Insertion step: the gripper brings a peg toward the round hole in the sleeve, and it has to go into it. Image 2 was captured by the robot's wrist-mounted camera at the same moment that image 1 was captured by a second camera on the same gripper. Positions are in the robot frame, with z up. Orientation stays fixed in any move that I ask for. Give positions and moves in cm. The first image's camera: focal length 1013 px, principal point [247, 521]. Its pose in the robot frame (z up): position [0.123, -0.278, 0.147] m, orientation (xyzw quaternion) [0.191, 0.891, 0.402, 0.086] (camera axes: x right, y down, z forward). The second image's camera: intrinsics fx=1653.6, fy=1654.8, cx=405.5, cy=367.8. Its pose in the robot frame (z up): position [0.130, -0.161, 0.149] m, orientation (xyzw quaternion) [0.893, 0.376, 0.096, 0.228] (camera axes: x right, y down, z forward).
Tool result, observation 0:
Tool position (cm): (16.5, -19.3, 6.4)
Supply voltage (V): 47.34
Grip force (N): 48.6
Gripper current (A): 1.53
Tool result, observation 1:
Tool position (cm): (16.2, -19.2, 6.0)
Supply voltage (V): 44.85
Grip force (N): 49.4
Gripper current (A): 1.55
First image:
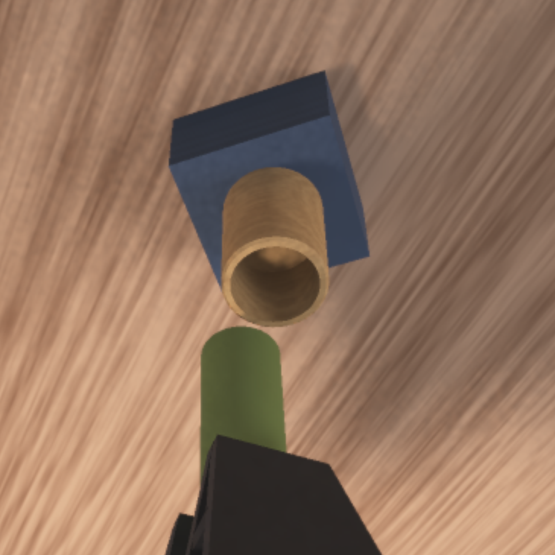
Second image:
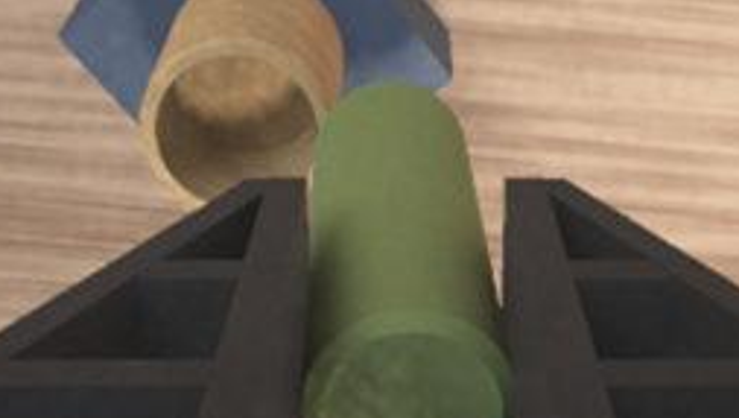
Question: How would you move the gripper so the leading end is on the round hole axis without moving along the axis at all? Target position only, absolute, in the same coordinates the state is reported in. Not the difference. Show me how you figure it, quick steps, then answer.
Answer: Now at (16.2, -19.2, 6.0)
Move by (-0.9, -0.8, 0.0)
x: 16.2 - 0.9 = 15.3
y: -19.2 - 0.8 = -20.0
z: 6.0 + 0.0 = 6.0
Answer: (15.3, -20.0, 6.0)
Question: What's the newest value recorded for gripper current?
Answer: 1.55 A
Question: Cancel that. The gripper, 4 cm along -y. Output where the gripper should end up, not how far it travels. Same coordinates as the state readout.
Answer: (16.2, -23.2, 6.0)
